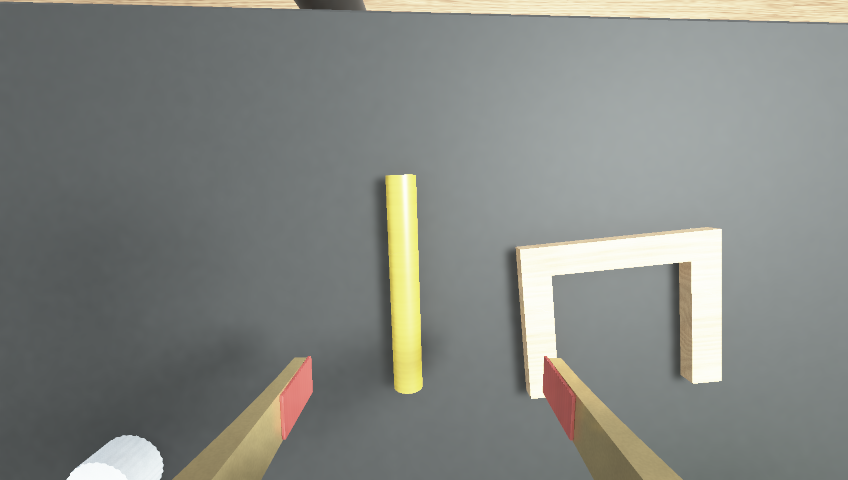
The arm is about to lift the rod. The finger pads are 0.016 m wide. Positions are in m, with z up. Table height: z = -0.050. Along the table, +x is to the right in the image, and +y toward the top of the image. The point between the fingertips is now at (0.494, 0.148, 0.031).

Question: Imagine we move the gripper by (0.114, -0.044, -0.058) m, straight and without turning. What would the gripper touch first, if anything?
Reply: Nothing

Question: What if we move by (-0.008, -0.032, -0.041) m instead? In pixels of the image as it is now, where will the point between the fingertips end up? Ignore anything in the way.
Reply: (413, 391)
